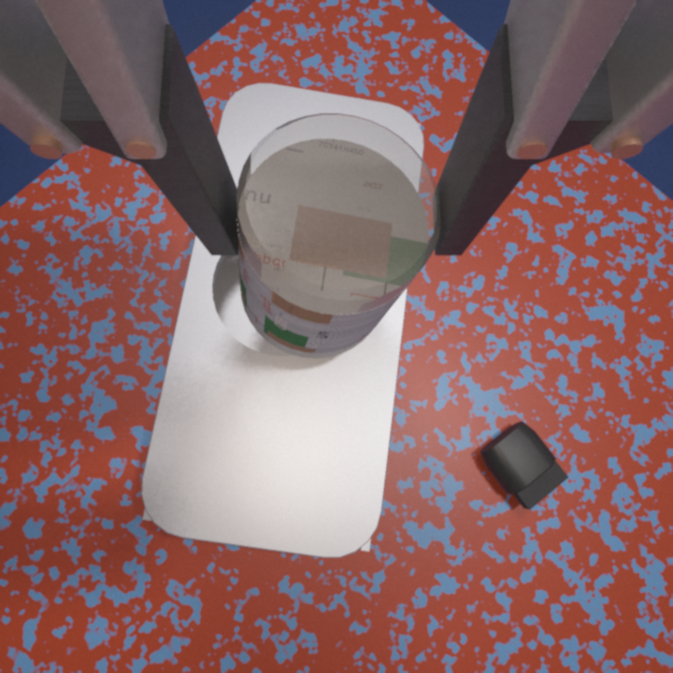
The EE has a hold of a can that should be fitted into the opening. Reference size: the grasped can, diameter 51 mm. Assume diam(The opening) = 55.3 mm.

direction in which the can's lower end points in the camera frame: [-0.16, 0.26, 0.95]
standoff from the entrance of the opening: 17.2 mm
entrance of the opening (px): [284, 286]
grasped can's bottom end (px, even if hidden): [313, 289]
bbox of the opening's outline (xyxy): [212, 220, 355, 356]
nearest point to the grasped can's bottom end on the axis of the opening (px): [283, 270]
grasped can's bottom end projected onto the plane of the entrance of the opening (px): [311, 303]

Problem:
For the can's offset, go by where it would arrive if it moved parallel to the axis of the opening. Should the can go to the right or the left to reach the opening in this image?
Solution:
The left

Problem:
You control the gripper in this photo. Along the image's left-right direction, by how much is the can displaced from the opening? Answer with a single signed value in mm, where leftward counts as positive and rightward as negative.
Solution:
-10.6 mm
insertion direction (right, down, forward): [-0.07, 0.23, 0.97]

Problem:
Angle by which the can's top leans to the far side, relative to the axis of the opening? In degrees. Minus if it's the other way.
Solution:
2

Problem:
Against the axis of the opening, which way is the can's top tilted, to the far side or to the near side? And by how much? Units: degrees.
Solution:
far side, 2 degrees

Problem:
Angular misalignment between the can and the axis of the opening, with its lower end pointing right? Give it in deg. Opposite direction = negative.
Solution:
-5

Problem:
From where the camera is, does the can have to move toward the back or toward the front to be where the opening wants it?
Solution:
back

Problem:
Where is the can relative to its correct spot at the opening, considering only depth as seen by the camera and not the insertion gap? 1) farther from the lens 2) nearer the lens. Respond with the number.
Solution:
2
